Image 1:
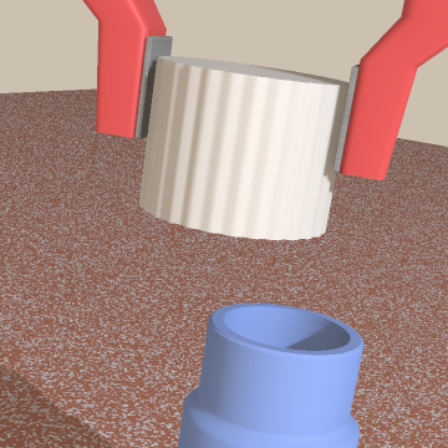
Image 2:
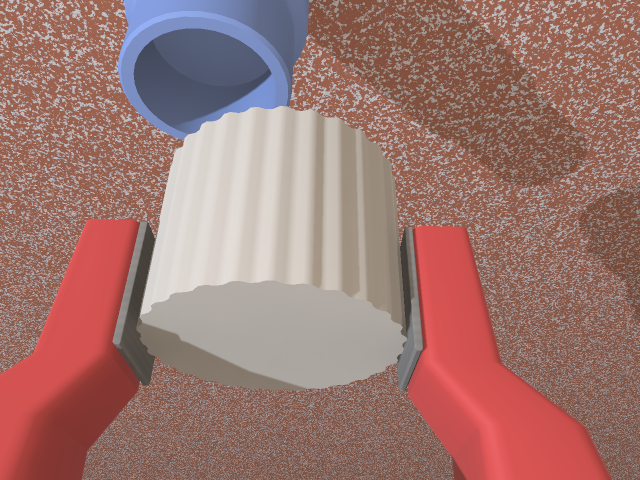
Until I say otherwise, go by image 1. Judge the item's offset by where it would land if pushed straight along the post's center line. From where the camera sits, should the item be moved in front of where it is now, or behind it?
in front
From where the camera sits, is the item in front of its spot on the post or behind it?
behind
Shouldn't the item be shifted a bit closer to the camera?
Yes
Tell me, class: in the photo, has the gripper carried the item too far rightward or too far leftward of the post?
It has carried it too far leftward.
